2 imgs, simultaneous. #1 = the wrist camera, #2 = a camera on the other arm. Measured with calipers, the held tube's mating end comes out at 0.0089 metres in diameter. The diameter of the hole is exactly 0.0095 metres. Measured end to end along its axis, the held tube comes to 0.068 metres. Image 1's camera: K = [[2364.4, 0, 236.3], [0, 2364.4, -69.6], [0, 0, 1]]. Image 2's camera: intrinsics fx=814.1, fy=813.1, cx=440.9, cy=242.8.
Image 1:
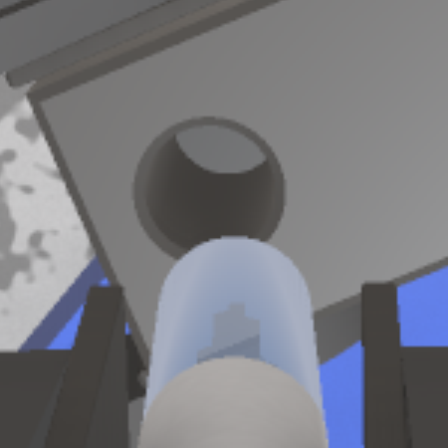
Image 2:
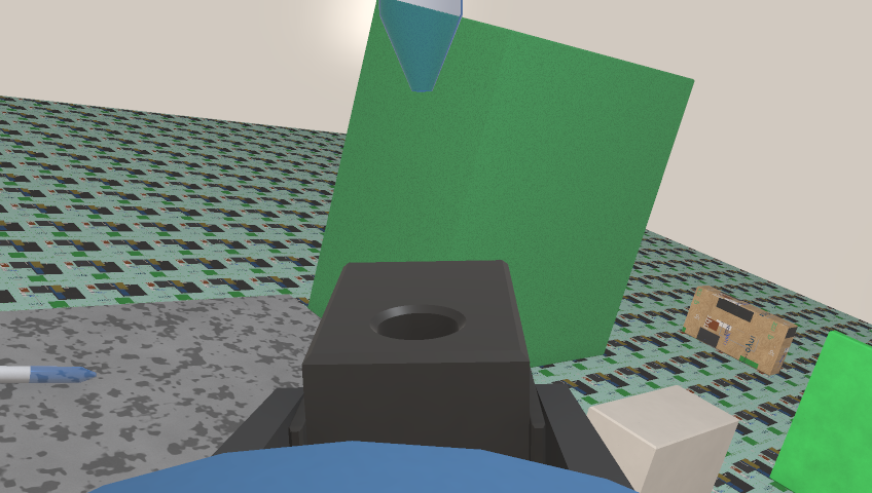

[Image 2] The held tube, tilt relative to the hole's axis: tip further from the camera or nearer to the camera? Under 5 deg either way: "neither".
neither

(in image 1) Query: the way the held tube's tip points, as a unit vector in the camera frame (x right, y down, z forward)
[0.00, -0.10, 1.00]

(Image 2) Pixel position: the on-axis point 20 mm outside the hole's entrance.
[412, 148]

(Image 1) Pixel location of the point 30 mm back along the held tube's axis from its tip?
[233, 427]

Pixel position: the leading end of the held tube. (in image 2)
[422, 91]

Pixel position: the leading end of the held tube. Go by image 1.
[235, 278]

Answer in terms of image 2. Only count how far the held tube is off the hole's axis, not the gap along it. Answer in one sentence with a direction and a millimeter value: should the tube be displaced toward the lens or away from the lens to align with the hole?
It should be displaced 2.7 mm toward the lens.

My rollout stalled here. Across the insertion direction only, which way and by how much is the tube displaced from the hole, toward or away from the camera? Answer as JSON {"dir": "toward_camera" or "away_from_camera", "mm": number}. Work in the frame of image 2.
{"dir": "away_from_camera", "mm": 2.7}

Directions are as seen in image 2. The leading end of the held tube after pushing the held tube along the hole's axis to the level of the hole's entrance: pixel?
[428, 312]

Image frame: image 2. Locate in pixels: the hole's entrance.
[417, 321]

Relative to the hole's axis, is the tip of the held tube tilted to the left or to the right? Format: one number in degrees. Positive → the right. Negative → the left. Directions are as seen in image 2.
-0.9

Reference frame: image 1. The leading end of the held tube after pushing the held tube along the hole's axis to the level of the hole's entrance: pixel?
[250, 191]

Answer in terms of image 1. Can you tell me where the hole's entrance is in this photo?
[209, 192]

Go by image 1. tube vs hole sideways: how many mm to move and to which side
3.0 mm, left
